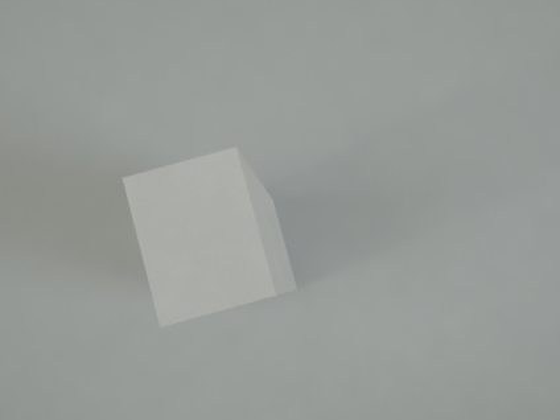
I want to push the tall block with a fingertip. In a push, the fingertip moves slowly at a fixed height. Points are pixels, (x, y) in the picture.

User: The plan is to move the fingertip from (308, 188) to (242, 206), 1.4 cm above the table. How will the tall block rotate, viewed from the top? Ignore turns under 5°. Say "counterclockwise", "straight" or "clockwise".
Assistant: counterclockwise
